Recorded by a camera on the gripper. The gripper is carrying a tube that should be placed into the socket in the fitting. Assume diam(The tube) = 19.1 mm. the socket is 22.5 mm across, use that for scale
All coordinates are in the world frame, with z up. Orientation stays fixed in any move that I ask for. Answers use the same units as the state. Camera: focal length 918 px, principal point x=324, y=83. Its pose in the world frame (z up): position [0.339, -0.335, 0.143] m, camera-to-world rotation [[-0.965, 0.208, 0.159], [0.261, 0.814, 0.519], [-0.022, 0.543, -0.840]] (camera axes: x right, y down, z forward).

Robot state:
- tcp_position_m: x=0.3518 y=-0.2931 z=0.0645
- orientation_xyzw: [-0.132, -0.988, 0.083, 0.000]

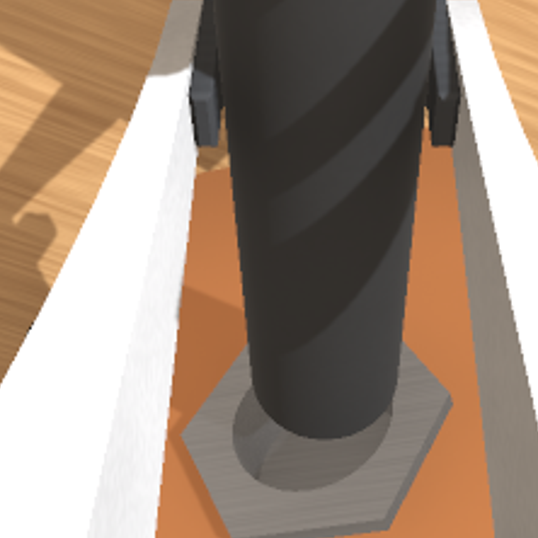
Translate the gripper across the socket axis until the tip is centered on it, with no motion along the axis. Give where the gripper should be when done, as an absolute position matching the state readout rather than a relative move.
x=0.3558 y=-0.2931 z=0.0647
